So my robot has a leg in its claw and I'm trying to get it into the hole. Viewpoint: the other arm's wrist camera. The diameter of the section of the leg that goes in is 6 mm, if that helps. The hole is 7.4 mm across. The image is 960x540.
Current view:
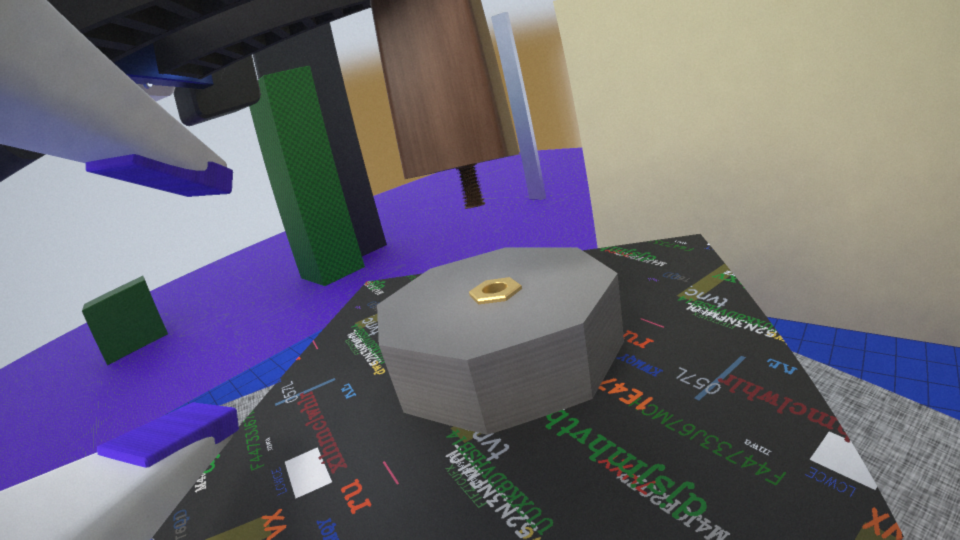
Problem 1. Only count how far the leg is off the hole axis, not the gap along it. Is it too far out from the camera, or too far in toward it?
Too far in toward the camera, 2.0 mm.
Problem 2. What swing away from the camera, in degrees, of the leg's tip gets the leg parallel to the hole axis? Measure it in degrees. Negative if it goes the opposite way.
8.0
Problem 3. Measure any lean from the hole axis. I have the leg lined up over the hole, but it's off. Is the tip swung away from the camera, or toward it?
Toward the camera.
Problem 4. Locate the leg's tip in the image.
[475, 206]
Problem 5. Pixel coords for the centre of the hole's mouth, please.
[494, 287]
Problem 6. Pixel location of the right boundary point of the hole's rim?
[507, 284]
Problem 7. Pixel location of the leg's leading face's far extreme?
[474, 205]
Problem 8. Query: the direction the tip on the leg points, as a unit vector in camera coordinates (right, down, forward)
[0.21, 0.95, 0.21]
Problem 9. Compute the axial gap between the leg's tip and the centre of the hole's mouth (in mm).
24.9
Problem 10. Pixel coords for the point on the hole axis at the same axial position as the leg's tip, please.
[475, 204]
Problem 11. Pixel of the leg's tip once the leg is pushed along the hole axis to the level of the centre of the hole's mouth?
[494, 290]
